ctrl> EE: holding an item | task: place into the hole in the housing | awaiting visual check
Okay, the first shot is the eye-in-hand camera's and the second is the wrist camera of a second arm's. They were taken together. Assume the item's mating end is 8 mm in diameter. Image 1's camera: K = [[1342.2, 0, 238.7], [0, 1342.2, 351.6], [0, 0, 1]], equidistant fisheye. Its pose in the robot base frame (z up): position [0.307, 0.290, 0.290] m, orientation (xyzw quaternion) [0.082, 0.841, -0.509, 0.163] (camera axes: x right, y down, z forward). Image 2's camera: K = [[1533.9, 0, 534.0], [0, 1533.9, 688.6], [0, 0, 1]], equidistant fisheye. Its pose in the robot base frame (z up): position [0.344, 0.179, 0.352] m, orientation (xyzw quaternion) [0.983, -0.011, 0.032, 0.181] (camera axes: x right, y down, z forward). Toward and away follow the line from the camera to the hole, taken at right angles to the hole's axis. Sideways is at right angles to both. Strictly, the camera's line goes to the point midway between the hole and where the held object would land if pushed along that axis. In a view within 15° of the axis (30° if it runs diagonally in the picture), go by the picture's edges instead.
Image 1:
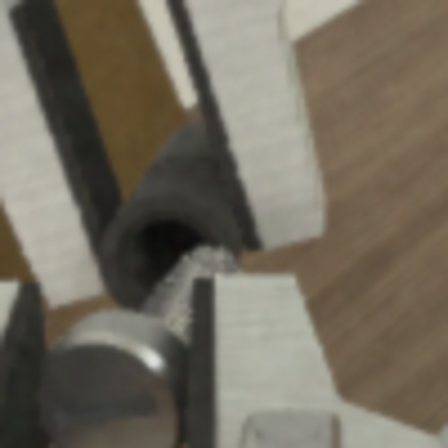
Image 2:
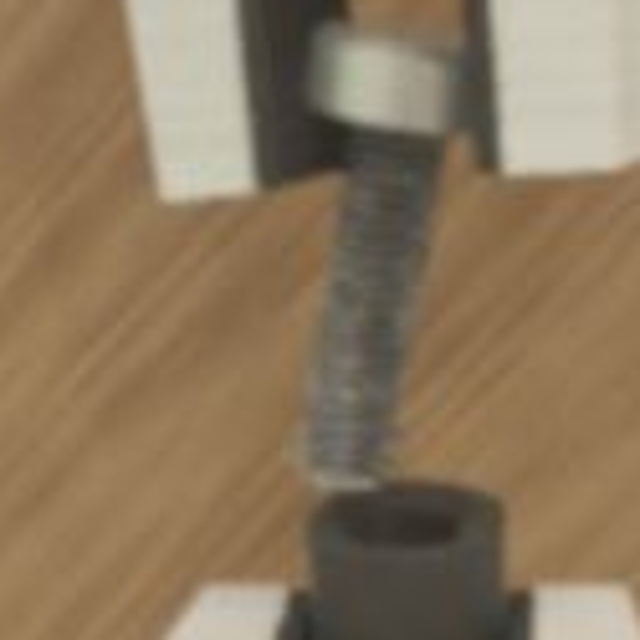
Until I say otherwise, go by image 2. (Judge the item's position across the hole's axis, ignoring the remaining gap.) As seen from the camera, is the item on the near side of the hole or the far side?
far
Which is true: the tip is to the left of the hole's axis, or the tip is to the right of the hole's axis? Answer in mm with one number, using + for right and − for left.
-4.8
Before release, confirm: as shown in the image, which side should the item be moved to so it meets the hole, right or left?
Right
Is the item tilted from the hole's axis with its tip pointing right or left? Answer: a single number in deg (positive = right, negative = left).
-11.5
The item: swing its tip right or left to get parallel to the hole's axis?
Right
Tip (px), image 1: (213, 278)
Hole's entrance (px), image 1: (167, 262)
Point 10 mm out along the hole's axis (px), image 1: (155, 288)
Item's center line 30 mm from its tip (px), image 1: (123, 390)
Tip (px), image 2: (342, 471)
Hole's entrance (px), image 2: (405, 516)
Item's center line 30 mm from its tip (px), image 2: (407, 98)
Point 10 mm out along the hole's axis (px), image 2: (401, 395)
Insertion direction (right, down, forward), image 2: [0.00, 0.87, 0.49]
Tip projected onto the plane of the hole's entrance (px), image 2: (344, 505)
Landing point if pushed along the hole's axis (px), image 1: (215, 271)
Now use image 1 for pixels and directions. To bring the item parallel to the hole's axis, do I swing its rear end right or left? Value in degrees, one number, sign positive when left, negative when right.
-8.3
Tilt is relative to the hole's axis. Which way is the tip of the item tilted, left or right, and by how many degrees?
Right, 8.3 degrees
